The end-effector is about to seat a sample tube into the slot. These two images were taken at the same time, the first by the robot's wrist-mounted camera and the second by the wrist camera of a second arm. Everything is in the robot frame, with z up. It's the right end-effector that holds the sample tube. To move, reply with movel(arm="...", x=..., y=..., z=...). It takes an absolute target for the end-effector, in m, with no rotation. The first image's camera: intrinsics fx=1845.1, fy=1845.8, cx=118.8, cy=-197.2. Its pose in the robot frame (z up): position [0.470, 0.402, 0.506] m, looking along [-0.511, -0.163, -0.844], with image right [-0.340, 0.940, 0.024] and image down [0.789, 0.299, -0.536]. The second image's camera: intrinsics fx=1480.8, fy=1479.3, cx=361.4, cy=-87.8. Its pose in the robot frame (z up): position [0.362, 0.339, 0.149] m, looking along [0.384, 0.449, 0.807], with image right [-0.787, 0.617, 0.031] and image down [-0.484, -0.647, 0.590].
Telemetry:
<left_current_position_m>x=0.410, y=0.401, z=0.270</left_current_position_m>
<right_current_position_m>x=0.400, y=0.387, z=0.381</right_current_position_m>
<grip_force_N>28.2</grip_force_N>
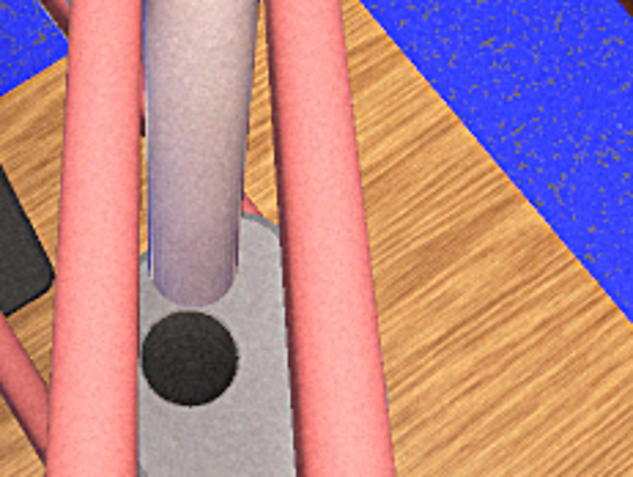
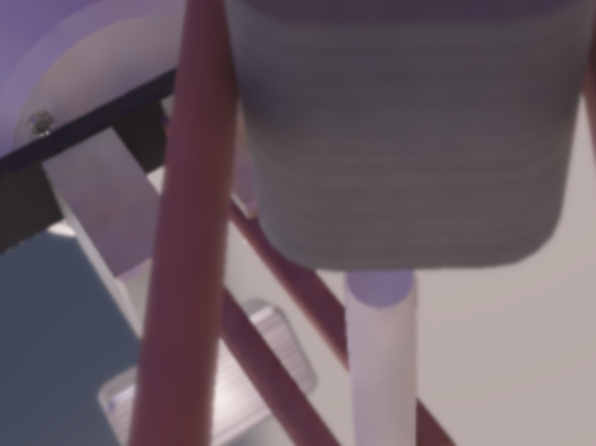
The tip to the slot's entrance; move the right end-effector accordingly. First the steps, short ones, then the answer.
Now at x=0.400, y=0.387, z=0.381
Move by x=0.000, y=0.002, z=-0.029
x: 0.400 + 0.000 = 0.400
y: 0.387 + 0.002 = 0.389
z: 0.381 - 0.029 = 0.352
Final answer: movel(arm="right", x=0.400, y=0.389, z=0.352)
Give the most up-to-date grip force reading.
28.2 N
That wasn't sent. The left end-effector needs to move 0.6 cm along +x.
movel(arm="left", x=0.416, y=0.401, z=0.270)
